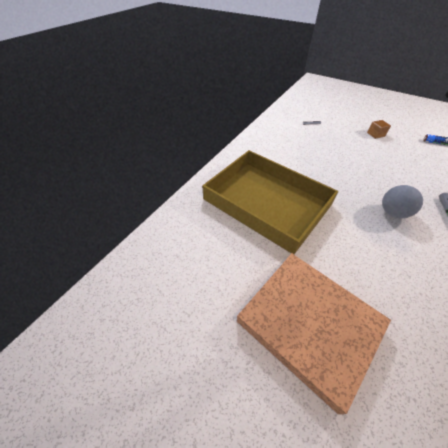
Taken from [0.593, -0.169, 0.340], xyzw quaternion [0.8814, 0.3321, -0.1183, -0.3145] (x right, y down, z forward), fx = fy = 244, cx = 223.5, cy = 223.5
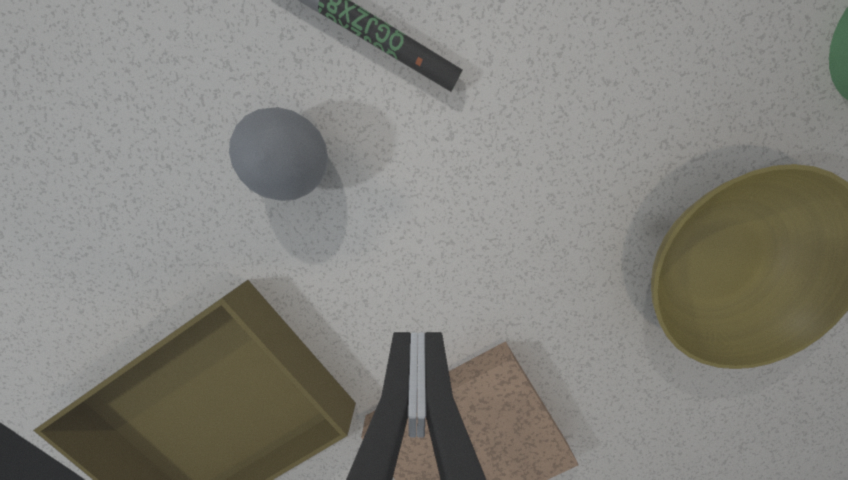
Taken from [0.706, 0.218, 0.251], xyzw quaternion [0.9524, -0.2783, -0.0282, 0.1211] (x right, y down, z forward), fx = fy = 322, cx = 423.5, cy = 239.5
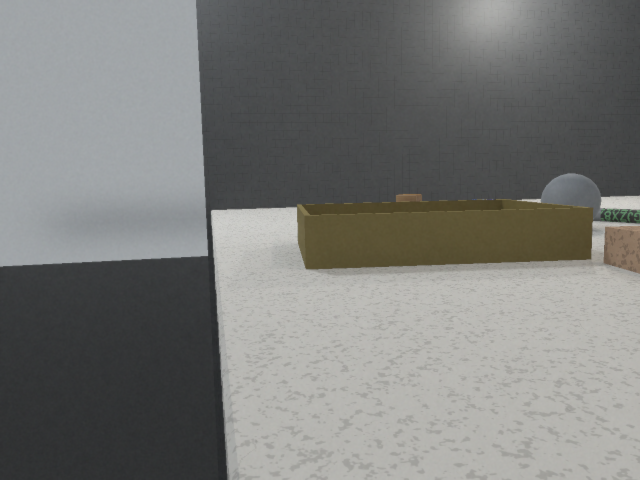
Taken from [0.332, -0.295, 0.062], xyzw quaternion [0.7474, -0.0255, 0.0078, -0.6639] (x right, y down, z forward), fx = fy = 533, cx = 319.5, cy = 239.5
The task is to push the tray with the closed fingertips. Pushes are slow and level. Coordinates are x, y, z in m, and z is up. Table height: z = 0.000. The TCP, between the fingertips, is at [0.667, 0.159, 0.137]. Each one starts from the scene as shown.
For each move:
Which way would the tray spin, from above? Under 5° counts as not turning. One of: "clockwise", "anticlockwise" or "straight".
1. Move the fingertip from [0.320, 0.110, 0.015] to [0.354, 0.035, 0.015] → anticlockwise
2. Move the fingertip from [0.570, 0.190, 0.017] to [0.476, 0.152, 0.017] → straight
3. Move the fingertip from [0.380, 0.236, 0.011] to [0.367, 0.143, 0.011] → anticlockwise
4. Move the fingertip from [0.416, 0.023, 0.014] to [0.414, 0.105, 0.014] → clockwise
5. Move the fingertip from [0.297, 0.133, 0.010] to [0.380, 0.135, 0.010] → straight
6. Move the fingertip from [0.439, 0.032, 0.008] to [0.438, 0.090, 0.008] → straight
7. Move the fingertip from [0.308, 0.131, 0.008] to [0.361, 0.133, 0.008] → straight
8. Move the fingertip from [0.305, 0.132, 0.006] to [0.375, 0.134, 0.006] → straight
